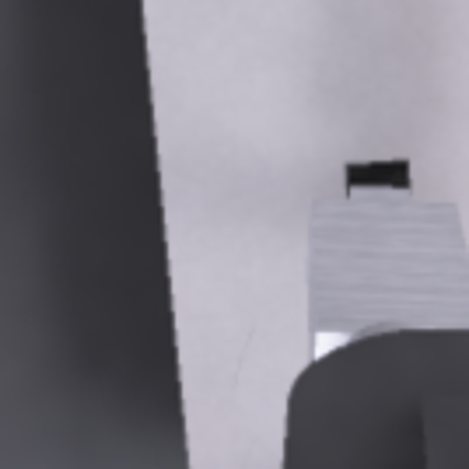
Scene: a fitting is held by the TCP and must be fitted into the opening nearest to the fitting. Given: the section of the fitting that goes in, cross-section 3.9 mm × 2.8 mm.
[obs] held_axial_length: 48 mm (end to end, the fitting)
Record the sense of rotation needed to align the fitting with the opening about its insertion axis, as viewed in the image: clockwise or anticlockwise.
anticlockwise

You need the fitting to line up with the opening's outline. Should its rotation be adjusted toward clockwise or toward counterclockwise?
It should be adjusted toward counterclockwise.
